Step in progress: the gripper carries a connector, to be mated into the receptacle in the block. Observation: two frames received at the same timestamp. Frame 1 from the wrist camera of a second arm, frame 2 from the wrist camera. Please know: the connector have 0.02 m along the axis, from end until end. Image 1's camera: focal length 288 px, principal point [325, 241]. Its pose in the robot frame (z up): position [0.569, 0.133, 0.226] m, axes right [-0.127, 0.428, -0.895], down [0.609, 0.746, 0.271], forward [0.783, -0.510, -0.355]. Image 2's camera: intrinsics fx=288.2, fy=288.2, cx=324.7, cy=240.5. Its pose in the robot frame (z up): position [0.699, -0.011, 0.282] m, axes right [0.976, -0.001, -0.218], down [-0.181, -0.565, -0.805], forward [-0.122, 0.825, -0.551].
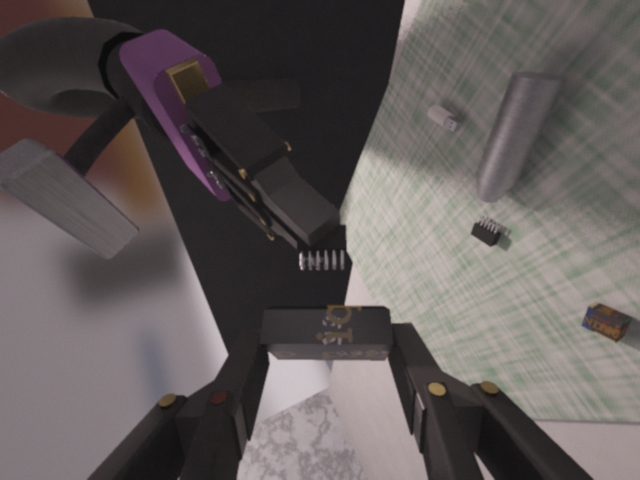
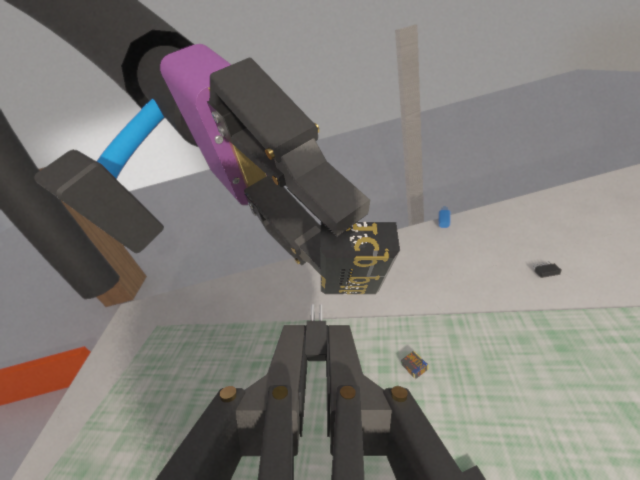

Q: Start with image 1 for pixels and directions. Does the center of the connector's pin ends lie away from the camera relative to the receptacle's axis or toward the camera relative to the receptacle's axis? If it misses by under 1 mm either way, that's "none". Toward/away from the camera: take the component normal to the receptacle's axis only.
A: Toward

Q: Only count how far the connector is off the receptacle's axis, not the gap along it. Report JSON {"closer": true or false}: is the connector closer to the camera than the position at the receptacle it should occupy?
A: {"closer": true}
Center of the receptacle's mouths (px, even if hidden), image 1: [324, 313]
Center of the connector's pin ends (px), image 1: [321, 267]
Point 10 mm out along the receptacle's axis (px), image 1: [324, 292]
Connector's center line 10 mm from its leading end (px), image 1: [322, 247]
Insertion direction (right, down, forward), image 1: [-0.02, 0.84, -0.54]
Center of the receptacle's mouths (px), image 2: [345, 277]
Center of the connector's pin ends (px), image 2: [317, 310]
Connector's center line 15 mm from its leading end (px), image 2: [316, 345]
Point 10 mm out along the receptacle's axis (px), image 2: [346, 297]
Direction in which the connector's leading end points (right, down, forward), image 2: [0.00, -0.88, 0.48]
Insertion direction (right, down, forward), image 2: [0.00, -0.88, 0.48]
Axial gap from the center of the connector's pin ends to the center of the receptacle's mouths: 15.9 mm
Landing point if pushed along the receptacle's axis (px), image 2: [317, 277]
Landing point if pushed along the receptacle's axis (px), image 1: [320, 302]
